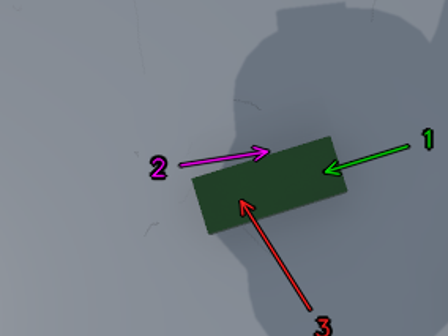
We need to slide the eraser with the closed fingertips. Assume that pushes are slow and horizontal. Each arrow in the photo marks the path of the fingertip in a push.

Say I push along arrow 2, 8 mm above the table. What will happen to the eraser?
It slides along with almost no turn.
